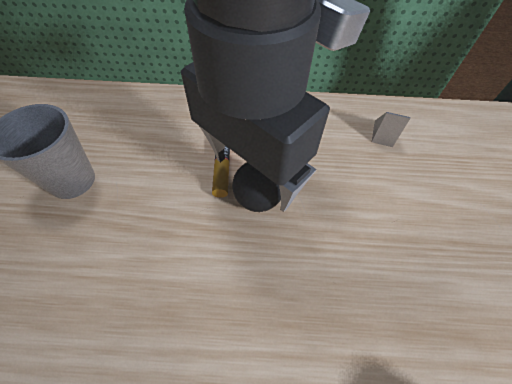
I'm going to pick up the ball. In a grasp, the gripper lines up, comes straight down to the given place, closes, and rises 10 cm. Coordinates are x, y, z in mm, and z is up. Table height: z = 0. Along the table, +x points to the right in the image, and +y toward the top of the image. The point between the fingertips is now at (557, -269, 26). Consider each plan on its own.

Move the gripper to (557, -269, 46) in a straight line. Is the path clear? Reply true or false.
true

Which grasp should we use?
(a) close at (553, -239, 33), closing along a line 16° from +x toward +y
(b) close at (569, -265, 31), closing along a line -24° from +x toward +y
(b)

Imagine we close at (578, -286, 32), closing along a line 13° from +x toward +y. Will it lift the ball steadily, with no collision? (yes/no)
no

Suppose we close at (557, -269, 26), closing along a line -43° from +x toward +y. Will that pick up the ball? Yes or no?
Yes

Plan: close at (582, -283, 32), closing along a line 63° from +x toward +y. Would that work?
No

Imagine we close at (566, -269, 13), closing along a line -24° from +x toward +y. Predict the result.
A finger hits the marker on the way in.
